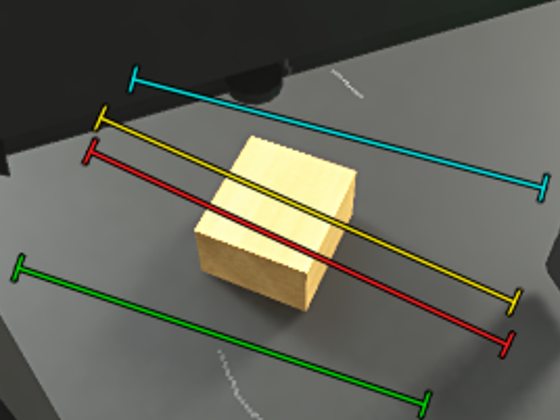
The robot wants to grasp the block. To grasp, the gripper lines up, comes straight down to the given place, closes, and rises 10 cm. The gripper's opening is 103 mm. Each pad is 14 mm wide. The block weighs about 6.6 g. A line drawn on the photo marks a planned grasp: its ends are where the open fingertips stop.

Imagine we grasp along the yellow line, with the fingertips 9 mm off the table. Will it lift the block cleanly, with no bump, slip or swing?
Yes
